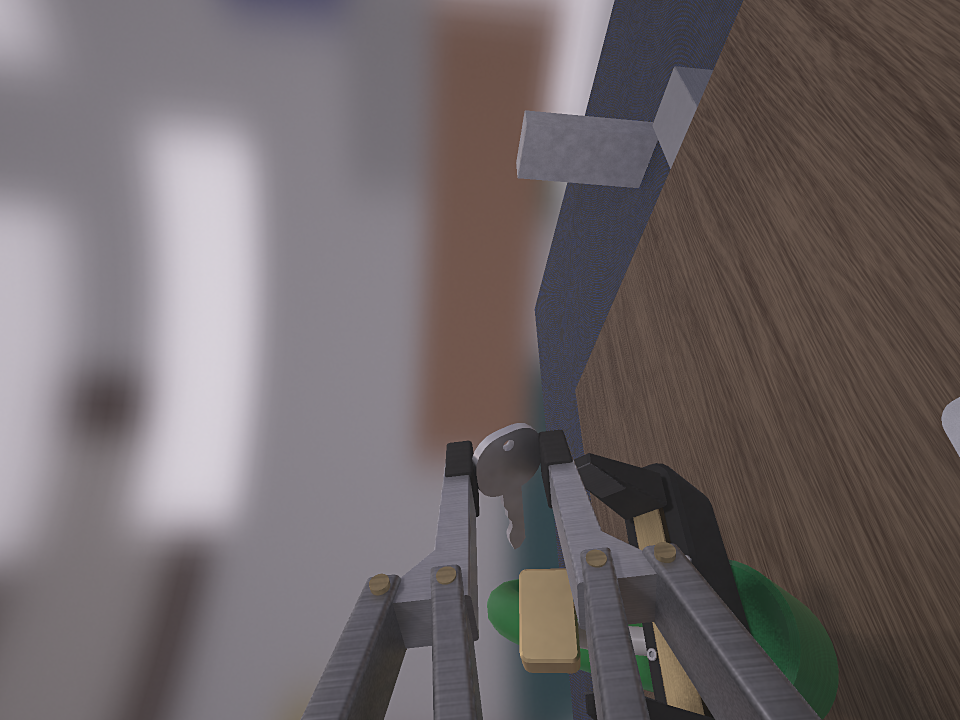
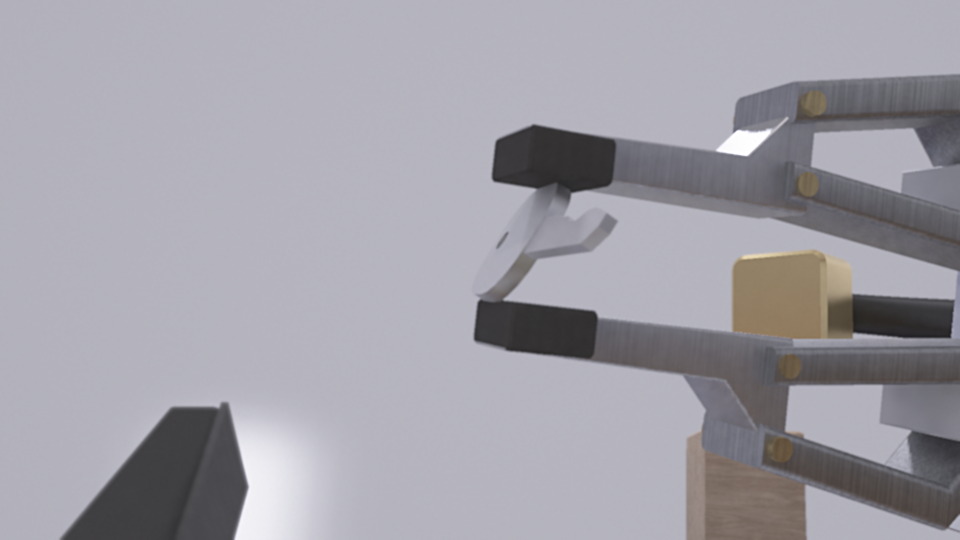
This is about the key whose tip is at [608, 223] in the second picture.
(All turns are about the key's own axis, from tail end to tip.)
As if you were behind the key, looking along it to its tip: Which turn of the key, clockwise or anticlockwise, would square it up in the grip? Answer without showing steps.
Clockwise
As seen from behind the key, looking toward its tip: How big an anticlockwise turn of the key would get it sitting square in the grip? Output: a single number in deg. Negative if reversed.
-26.9
